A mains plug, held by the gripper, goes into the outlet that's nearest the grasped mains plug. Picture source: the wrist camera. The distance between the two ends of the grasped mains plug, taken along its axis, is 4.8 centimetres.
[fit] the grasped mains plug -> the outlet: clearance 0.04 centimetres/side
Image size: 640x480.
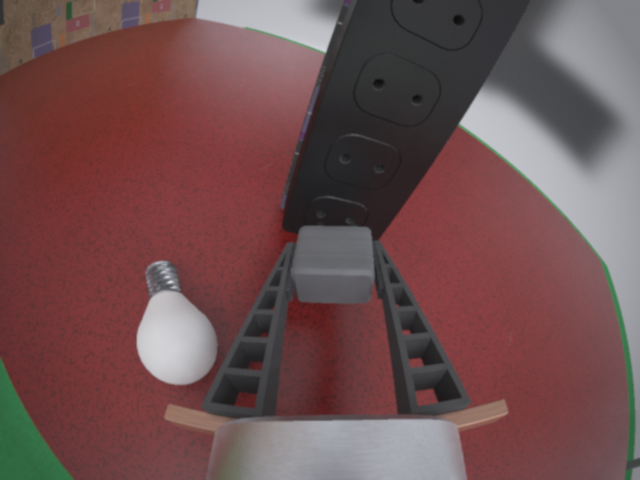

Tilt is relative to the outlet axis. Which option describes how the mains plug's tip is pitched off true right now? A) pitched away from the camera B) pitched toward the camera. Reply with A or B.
A

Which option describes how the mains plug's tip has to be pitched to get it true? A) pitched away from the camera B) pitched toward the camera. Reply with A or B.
B

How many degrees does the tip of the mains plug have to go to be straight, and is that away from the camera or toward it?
10°, toward the camera

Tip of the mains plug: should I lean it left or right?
Left.

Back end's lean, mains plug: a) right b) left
b

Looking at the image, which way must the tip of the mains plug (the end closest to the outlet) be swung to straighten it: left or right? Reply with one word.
left

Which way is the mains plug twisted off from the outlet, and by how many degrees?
Counterclockwise, 20°

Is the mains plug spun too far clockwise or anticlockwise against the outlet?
anticlockwise
